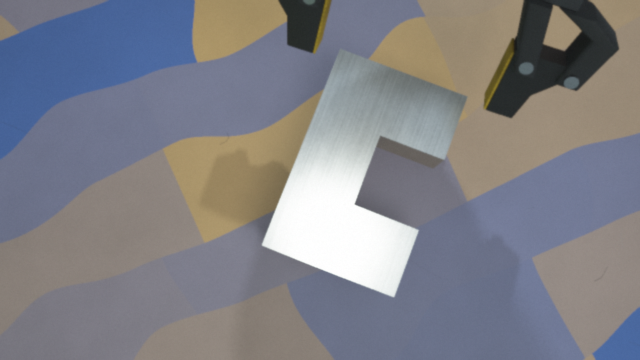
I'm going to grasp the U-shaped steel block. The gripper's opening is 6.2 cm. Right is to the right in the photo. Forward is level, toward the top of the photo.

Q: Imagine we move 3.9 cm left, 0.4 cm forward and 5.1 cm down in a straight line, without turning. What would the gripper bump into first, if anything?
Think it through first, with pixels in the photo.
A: Path of the gripper's tip: [400, 74] to [296, 98]
Height above the table: 4.7 cm to -0.4 cm
After 2.5 cm, a finger hits the U-shaped steel block at [455, 110].
Answer: The U-shaped steel block
